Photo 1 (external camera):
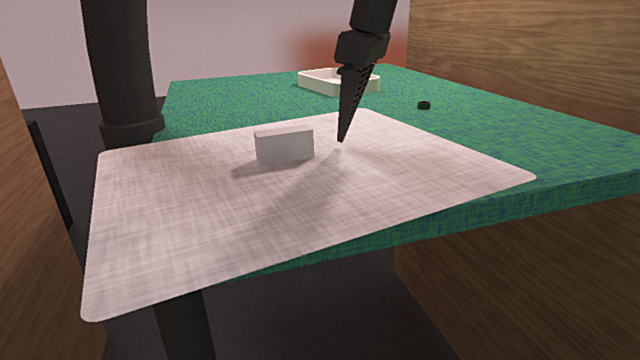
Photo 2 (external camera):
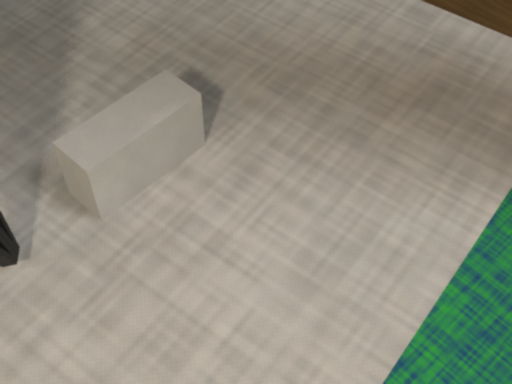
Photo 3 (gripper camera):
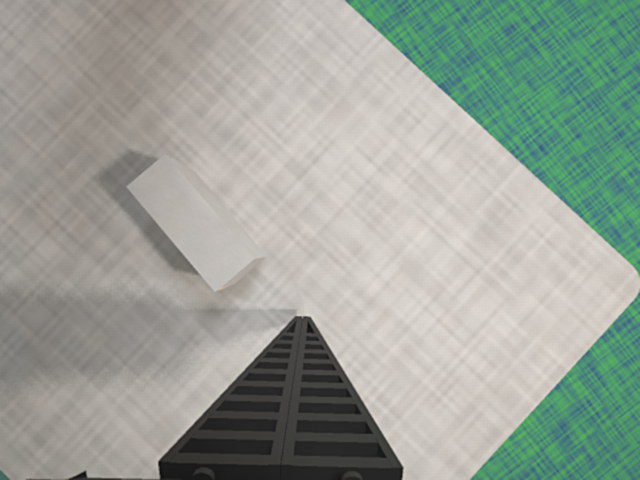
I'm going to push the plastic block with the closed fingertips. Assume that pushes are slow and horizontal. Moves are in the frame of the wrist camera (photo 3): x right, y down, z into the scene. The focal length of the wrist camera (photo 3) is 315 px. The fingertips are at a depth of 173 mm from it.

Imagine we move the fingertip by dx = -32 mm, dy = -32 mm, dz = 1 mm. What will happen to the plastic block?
It slides along with almost no turn.
